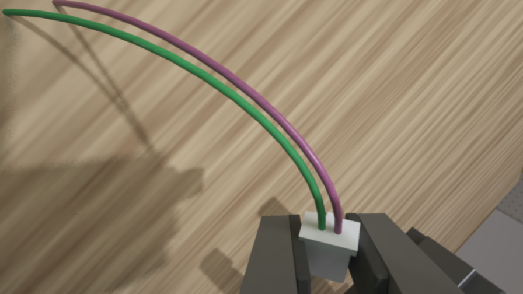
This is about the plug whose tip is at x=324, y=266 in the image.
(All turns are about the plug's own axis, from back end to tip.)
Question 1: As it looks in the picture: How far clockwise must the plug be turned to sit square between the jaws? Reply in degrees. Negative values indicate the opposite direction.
-18

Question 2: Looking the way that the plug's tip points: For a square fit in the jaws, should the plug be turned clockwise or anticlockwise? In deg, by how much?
anticlockwise, 18°
